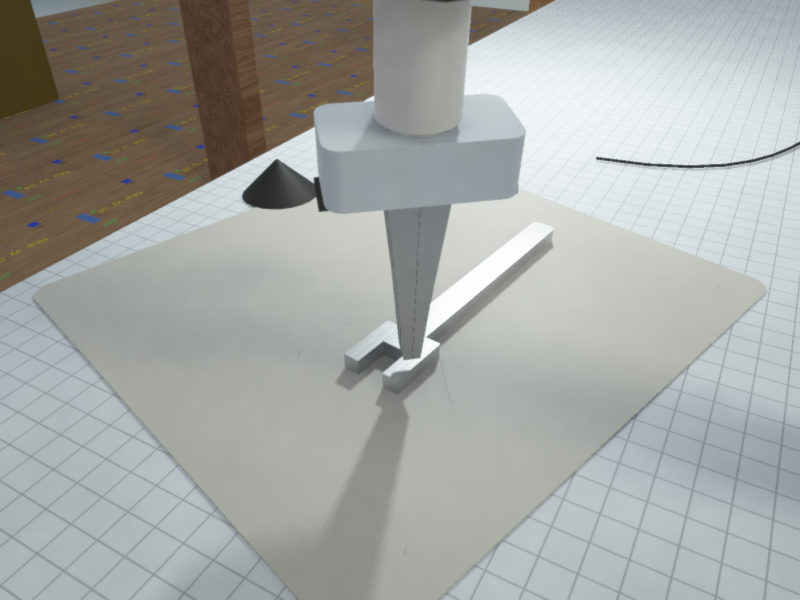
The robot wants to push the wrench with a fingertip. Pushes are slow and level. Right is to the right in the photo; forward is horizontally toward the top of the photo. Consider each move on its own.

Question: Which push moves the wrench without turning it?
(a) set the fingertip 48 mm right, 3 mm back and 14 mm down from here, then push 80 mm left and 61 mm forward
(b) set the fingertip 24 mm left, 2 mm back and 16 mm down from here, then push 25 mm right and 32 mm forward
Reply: (b)

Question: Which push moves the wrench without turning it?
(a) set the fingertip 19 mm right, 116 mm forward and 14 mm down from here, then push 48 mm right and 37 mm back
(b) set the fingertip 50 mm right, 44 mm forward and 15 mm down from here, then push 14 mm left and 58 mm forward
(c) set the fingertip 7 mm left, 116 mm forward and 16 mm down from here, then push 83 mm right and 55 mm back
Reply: (b)

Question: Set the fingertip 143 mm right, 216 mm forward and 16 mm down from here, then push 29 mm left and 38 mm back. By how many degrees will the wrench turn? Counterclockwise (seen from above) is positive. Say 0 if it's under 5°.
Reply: 0

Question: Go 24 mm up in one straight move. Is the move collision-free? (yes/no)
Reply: yes

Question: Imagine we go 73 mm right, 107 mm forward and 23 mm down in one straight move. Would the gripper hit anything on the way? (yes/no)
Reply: yes

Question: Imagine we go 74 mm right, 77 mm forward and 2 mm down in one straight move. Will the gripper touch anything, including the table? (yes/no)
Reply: no
